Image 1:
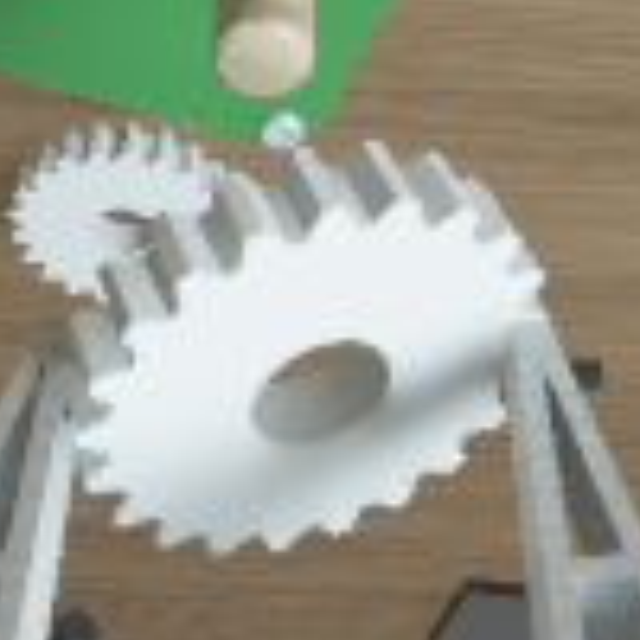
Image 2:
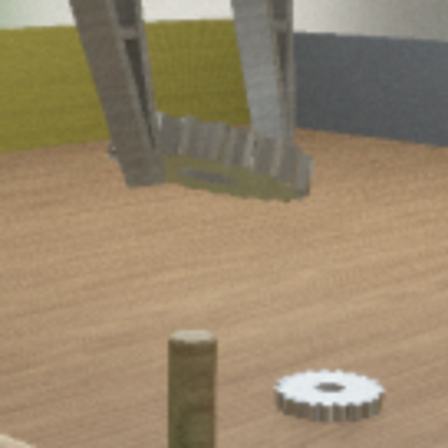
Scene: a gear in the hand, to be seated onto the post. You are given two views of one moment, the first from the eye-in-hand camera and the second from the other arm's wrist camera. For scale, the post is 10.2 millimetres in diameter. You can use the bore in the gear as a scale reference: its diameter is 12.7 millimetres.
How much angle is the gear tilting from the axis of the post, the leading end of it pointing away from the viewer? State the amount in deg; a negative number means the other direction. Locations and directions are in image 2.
-19
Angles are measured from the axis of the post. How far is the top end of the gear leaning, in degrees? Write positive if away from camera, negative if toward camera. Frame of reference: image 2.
+19°
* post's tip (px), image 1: [261, 64]
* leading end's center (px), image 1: [290, 333]
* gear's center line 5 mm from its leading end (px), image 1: [310, 373]
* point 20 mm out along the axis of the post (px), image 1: [254, 210]
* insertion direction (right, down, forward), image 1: [0.00, -0.62, 0.78]
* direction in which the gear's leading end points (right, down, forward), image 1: [-0.37, -0.53, 0.76]
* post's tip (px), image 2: [192, 335]
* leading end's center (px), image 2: [207, 176]
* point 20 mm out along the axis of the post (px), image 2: [192, 242]
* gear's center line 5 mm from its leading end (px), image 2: [212, 153]
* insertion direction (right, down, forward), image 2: [0.02, 0.95, 0.30]
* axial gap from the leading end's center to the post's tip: 33.6 mm
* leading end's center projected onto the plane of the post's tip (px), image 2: [207, 333]
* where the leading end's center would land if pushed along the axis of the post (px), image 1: [295, 72]
